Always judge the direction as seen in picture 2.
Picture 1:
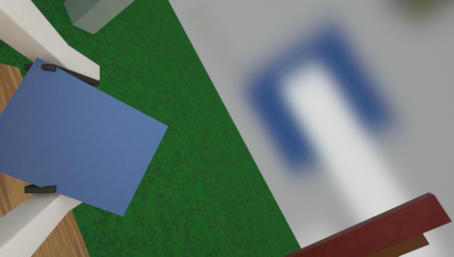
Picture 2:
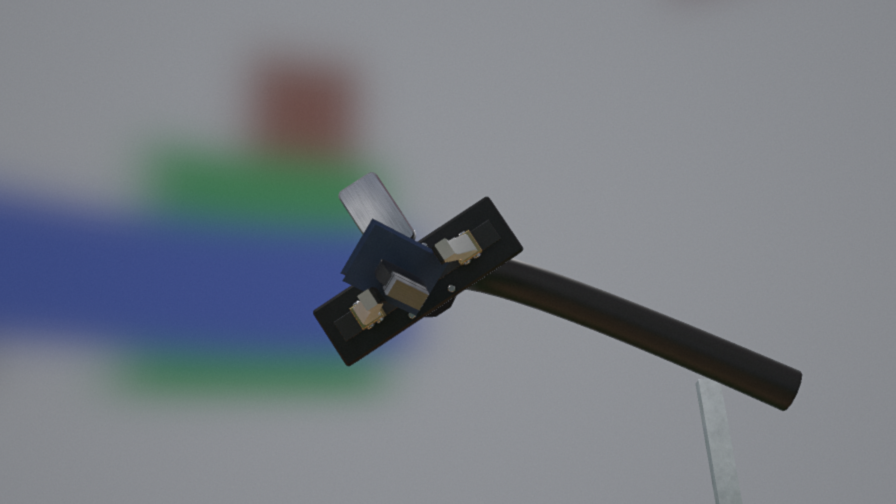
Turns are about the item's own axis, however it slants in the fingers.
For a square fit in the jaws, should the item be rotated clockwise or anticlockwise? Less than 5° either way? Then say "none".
Clockwise

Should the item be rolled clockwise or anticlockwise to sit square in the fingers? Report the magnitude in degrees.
Clockwise, 27°
